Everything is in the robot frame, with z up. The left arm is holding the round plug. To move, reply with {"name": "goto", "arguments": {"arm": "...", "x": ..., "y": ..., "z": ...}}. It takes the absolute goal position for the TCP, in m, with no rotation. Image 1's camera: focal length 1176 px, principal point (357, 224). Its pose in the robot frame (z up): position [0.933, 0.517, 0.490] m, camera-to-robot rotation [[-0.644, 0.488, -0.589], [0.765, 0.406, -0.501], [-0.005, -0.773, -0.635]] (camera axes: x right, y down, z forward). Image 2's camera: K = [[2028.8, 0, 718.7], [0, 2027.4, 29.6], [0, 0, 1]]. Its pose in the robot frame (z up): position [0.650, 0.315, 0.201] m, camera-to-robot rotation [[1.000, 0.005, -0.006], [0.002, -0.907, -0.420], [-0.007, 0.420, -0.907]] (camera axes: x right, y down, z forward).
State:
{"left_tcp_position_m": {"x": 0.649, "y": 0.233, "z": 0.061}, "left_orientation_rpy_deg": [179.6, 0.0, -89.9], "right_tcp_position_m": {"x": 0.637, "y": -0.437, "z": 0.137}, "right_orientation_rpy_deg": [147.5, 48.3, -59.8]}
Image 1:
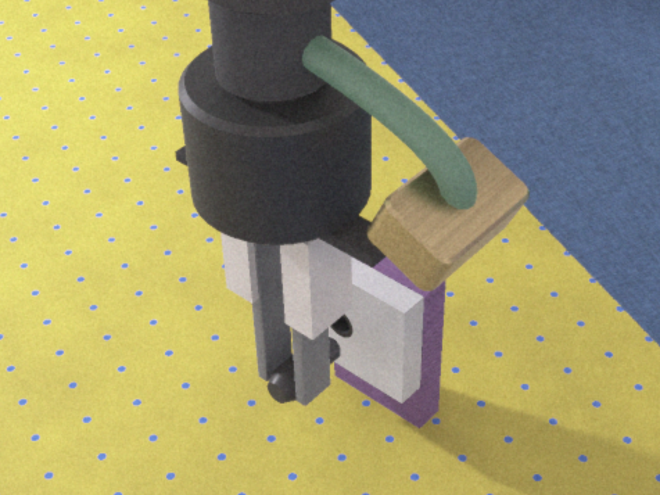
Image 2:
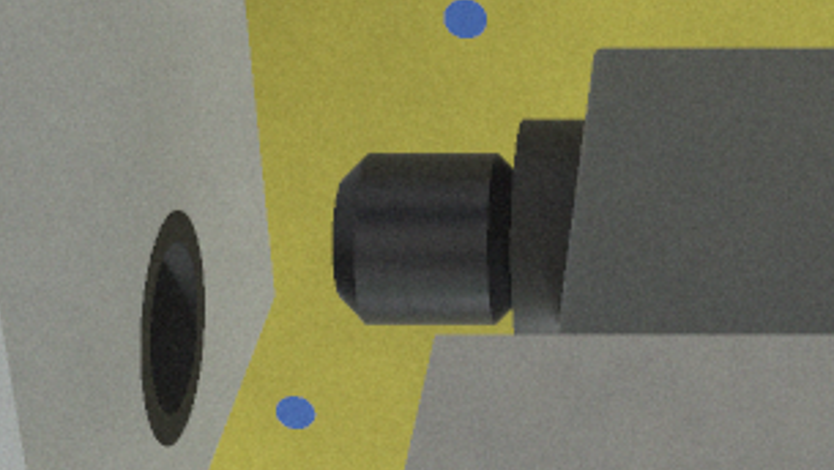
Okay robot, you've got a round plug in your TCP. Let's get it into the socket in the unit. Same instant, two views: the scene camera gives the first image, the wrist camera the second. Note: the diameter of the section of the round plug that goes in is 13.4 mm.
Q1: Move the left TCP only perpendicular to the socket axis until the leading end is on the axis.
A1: {"name": "goto", "arguments": {"arm": "left", "x": 0.649, "y": 0.225, "z": 0.061}}
